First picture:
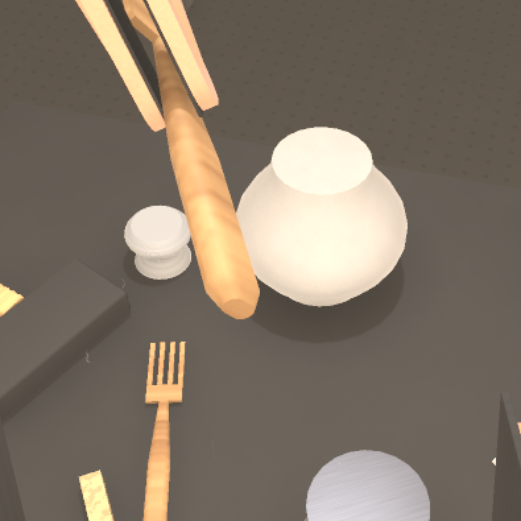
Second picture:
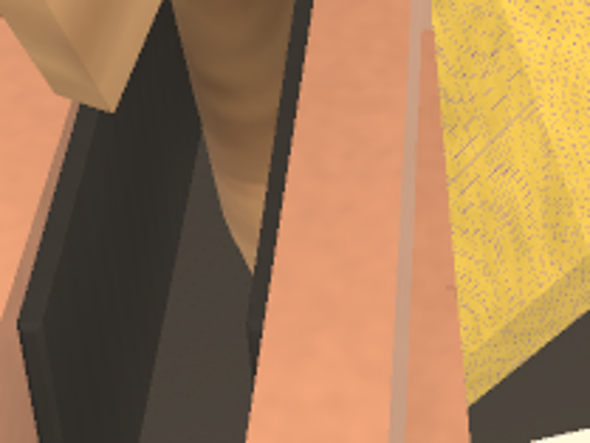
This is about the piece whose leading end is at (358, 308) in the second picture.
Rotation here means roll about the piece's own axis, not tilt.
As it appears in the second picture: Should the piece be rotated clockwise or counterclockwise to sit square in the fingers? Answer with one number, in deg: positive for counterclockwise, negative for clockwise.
18

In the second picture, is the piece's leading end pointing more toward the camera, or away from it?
away

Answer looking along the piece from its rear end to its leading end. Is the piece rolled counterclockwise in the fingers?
no

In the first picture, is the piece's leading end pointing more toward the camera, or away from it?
toward

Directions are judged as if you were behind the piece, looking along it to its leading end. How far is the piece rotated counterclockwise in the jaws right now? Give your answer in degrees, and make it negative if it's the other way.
-18
